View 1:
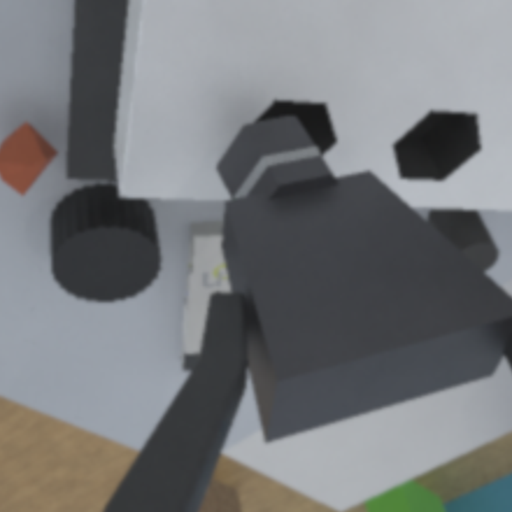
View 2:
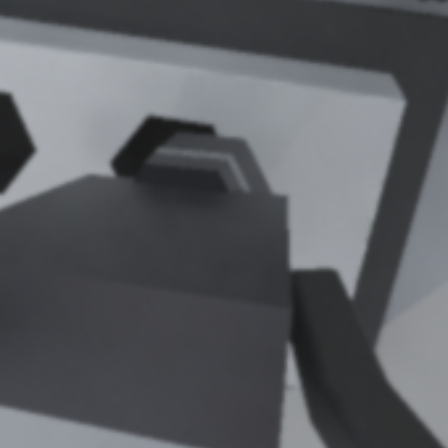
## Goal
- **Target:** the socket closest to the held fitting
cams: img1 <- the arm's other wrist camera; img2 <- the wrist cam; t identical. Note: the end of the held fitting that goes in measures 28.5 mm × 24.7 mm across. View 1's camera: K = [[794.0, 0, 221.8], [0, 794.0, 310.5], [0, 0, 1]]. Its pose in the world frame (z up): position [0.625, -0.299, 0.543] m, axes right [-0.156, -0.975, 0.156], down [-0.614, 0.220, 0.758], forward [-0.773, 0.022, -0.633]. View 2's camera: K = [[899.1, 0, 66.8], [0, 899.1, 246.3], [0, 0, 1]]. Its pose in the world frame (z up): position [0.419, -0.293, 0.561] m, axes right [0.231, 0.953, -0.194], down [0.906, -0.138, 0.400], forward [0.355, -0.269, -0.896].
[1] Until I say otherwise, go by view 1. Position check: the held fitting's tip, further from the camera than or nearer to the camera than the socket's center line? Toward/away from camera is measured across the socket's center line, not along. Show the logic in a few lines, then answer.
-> View 1: leading end at (263, 155), socket at (289, 139)
View 2: leading end at (210, 189), socket at (172, 172)
Let g be the gap along the axis, d the offset away from view 1's camera, and s the offset to the right in view 1
s ≈ -8.1 mm
In view 1 it looks 1.7 mm out along the axis: 0.65 g + 0.76 d + 0.02 s = 1.7
In view 2 it looks 1.3 mm out along the axis: 0.34 g - 0.79 d + 0.52 s = 1.3
Solving: g = 7.3 mm, d = -3.8 mm
Answer: Nearer
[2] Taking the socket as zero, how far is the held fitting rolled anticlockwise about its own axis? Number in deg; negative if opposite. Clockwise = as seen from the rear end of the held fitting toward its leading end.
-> 8
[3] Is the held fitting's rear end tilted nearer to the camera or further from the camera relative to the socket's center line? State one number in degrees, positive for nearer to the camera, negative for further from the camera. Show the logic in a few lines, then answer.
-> If it were straight, the held fitting would be seen about 41° from end-on
It's seen about 46° from end-on
Its rear end leans 46 - 41 = 5° further from the camera, so its leading end points nearer to the camera
Answer: -5
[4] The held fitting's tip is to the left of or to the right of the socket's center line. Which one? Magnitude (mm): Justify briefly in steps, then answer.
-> Leading end at (263, 155), socket at (289, 139)
Gap along the axis ≈ 7.4 mm
Pushed straight in, it lands at (258, 138)
Its miss has a component of 29.4 px to the left
Scale that way ≈ 3.65 px/mm
Offset = 29.4 / 3.65 = 8.1 mm
Answer: Left, 8.1 mm
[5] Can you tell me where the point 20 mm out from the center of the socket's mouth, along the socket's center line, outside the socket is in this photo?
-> (305, 186)
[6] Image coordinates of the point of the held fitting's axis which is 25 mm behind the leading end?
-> (300, 218)
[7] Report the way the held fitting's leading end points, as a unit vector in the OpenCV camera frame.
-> [-0.34, -0.74, 0.58]
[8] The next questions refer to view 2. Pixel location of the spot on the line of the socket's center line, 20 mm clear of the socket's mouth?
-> (163, 204)
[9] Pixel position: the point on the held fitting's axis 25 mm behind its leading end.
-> (178, 229)
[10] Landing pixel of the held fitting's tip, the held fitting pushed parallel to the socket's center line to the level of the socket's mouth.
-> (212, 177)
